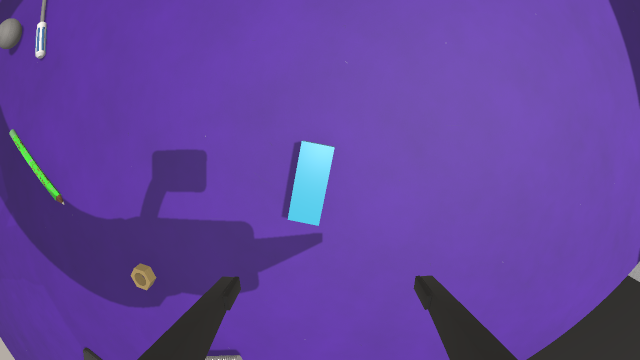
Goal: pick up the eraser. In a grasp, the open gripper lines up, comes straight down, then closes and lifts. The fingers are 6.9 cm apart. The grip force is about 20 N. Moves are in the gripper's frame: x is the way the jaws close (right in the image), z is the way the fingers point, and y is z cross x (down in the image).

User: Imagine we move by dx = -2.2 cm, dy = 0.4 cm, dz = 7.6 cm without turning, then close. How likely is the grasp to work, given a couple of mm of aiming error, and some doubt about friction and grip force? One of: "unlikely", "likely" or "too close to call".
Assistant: unlikely

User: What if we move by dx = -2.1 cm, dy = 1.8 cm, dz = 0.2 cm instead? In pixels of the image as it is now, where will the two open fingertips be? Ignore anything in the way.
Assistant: (203, 309) and (358, 317)

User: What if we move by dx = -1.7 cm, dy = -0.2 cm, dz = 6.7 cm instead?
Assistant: (245, 223) and (355, 224)

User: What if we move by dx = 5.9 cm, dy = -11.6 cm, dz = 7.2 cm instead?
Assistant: (366, 38) and (466, 48)

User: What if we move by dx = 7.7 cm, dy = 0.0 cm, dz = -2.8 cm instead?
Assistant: (460, 322) and (588, 285)
